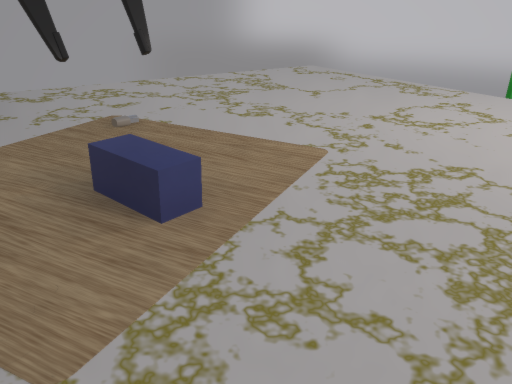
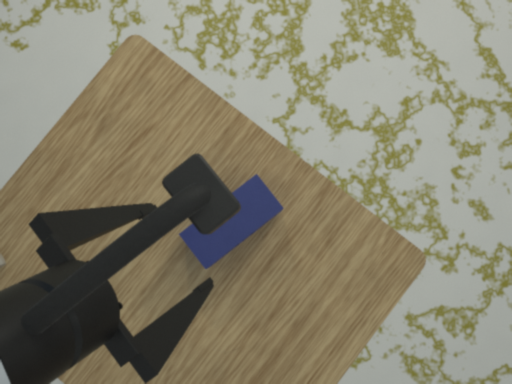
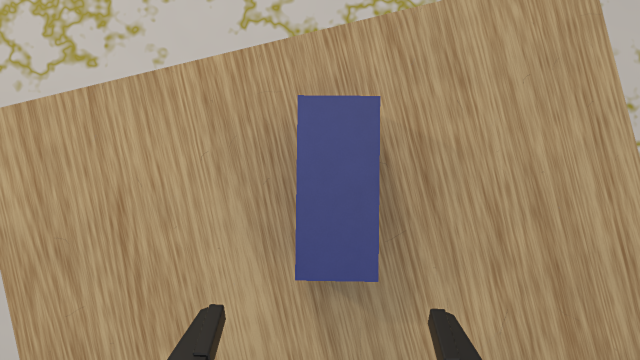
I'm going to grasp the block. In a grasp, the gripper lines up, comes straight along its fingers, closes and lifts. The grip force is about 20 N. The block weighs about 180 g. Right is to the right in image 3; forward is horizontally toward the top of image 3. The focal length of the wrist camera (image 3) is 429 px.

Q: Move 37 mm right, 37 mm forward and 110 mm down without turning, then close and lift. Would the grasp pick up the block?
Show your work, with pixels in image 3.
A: Open fingertips: (327, 202) and (446, 204)
Their height above the table: 9 mm
Way in: a finger hits the block at (324, 250).
Answer: No.
